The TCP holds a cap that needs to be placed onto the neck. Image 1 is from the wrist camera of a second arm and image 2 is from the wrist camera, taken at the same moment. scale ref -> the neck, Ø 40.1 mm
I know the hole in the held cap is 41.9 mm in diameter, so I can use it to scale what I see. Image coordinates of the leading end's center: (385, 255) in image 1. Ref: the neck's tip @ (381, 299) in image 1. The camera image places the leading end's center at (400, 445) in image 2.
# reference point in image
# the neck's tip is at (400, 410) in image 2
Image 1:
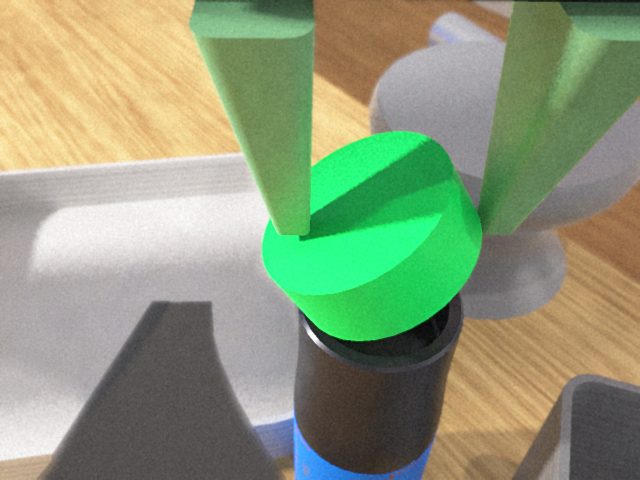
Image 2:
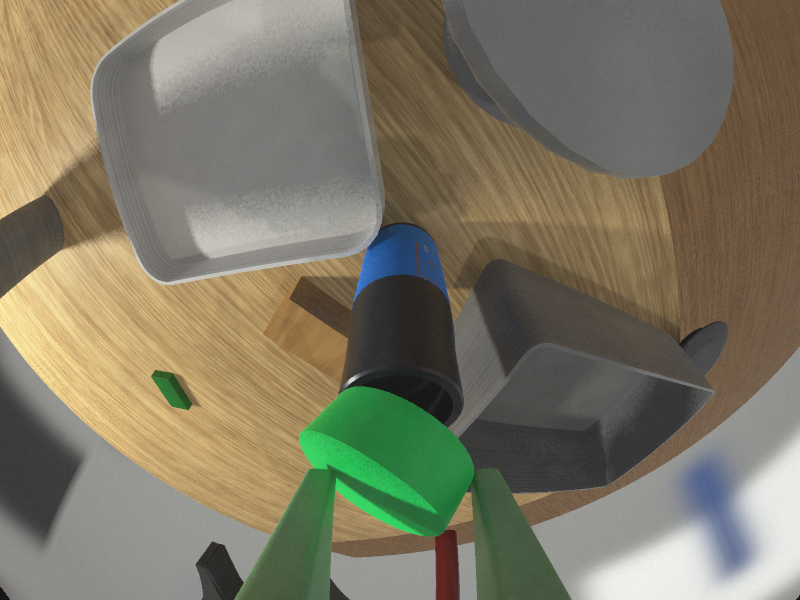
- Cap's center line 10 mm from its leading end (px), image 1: (366, 228)
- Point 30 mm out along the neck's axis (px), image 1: (394, 206)
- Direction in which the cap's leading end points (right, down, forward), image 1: [0.49, 0.62, 0.61]
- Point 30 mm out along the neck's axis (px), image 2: (400, 499)
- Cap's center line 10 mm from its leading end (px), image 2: (381, 471)
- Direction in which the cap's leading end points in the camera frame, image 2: [0.51, -0.44, 0.74]
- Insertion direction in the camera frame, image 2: [0.00, -0.52, 0.85]
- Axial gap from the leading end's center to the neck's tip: 13.8 mm
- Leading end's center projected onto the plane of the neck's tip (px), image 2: (400, 407)
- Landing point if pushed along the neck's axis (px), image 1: (380, 295)
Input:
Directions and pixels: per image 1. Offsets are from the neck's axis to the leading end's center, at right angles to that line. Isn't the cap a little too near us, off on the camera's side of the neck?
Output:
No
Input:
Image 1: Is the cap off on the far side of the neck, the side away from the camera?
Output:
Yes
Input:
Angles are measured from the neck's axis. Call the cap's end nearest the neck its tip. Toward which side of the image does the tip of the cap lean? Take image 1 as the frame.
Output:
Right
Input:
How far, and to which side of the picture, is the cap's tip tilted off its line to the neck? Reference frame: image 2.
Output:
31° to the right
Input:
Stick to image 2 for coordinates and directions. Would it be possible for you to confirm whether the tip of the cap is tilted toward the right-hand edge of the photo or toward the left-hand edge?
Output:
It is tilted toward the right-hand edge.
